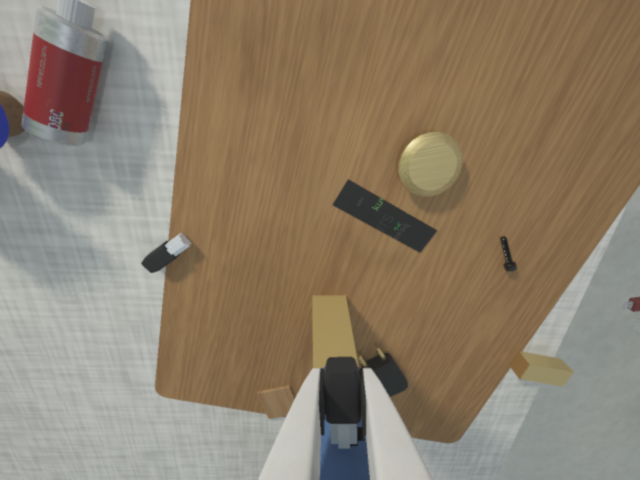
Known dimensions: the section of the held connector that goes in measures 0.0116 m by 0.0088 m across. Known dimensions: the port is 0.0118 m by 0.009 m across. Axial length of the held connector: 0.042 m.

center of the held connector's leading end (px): (343, 437)
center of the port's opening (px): (351, 434)
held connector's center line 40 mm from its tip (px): (341, 367)
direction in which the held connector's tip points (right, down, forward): [0.05, 0.94, 0.33]
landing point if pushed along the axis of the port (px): (343, 441)
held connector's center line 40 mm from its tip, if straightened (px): (347, 373)
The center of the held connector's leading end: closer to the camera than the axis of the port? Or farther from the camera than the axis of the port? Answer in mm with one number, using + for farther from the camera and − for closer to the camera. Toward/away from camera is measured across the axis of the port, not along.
-4
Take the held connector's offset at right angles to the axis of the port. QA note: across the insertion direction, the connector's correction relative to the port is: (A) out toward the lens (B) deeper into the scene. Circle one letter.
B
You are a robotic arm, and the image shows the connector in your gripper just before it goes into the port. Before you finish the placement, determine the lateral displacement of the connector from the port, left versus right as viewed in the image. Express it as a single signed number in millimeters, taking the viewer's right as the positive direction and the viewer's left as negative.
-3 mm
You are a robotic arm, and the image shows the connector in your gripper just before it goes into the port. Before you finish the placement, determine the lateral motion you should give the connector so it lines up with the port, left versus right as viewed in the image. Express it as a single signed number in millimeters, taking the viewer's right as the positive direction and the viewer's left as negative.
+3 mm
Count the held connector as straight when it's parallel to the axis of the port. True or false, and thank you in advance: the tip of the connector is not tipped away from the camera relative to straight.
True
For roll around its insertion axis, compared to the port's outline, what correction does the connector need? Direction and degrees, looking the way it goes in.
Counterclockwise 4.0°
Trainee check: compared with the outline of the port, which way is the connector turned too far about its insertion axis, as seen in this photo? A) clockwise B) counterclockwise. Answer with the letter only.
A
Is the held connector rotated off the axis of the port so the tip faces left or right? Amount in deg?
right, 3.9°
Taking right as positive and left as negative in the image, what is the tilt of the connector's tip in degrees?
3.9°
